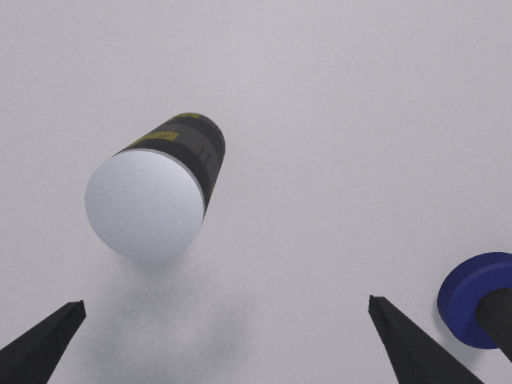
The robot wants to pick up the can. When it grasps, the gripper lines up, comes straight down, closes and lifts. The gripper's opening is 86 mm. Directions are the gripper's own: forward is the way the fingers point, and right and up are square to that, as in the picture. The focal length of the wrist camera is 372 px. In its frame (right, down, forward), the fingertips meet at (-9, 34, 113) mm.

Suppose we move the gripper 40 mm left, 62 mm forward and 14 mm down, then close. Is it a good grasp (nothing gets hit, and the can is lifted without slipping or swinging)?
No.
